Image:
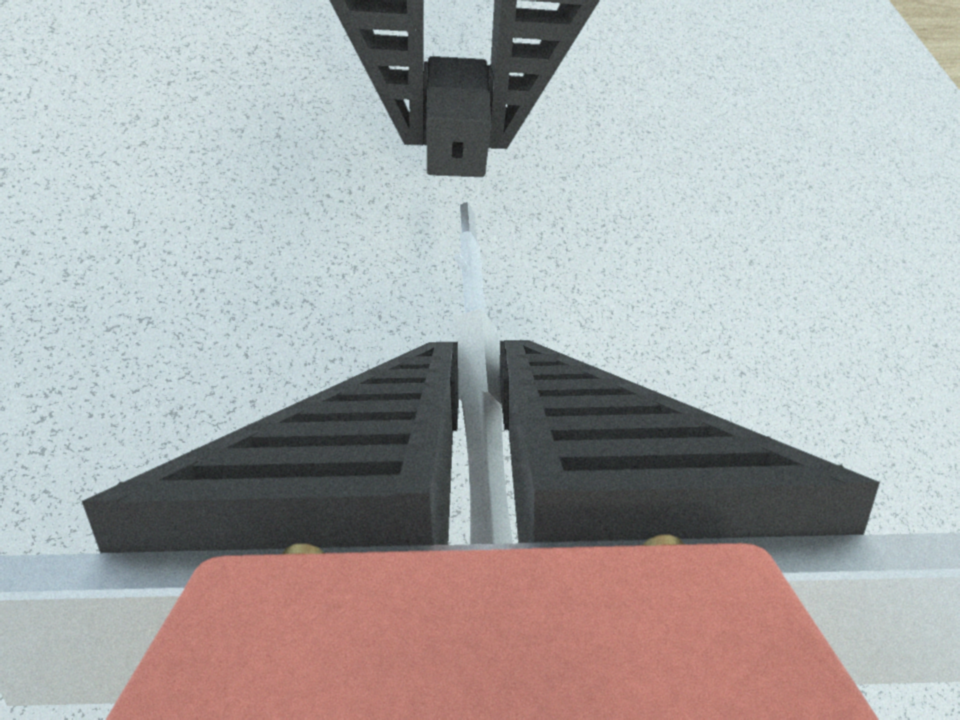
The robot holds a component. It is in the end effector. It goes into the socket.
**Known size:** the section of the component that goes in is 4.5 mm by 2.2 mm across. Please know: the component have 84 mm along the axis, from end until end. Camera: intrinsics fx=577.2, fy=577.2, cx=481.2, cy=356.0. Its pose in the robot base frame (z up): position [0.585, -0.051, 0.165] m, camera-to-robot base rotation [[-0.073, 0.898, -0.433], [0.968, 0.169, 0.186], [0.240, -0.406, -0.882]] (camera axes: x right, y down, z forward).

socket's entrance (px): [457, 150]
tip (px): [467, 208]
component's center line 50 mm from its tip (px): [480, 385]
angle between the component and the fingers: 35°
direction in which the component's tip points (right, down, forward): [-0.07, -0.85, 0.52]
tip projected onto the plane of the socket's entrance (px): [466, 166]
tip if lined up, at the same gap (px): [458, 192]

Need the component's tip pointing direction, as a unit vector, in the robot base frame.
[-0.99, -0.11, -0.13]

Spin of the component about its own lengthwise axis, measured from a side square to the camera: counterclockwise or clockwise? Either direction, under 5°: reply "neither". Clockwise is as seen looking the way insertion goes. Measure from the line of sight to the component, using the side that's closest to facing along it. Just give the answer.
counterclockwise

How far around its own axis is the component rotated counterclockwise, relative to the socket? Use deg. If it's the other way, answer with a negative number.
28

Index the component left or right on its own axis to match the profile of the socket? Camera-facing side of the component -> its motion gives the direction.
right

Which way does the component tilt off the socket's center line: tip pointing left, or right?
left

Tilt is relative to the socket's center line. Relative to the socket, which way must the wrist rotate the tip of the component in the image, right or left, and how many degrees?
Right, 2 degrees

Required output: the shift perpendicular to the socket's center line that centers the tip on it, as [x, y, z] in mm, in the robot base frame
[-0.2, -3.3, 4.7]

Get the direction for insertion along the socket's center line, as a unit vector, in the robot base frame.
[-0.99, -0.09, -0.10]

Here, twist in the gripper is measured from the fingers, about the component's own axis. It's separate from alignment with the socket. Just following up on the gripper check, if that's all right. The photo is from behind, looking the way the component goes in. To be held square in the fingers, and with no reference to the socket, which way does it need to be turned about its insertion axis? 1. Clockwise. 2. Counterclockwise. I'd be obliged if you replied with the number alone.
1

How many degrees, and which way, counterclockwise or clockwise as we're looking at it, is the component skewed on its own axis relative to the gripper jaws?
23 degrees counterclockwise

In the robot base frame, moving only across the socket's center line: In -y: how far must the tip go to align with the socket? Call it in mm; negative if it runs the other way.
3.3

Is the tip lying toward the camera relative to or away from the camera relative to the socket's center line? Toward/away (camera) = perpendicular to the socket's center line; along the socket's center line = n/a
away

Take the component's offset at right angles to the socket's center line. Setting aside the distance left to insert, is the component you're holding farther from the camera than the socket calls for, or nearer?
Farther

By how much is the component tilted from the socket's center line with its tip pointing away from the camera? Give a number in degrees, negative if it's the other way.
1
